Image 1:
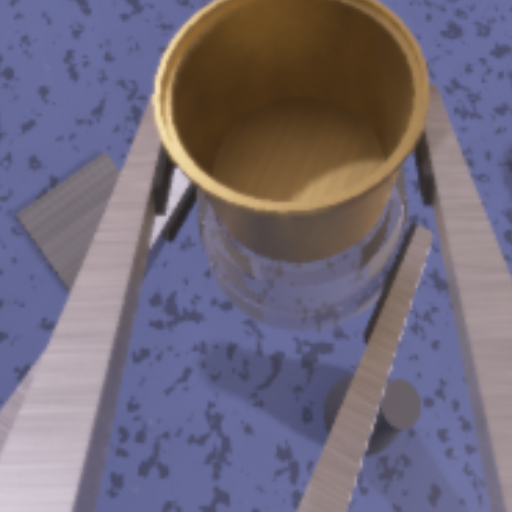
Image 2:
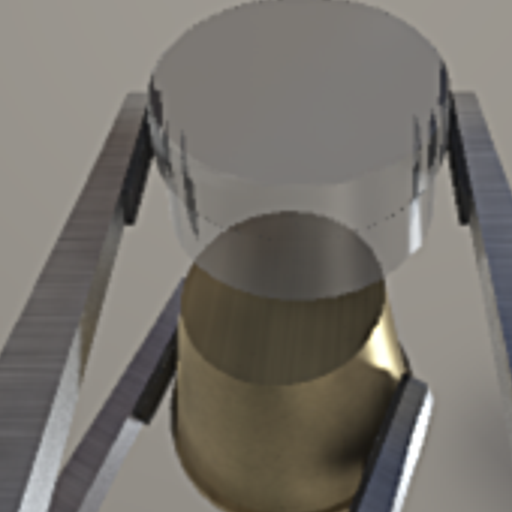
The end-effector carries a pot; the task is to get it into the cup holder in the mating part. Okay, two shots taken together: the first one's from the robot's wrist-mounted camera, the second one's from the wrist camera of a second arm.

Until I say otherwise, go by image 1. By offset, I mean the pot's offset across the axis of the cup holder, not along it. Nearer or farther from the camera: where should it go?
farther
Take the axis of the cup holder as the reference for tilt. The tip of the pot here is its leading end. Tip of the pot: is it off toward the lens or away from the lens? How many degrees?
Toward the lens, 3°
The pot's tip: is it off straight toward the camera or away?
Toward, by 3°.
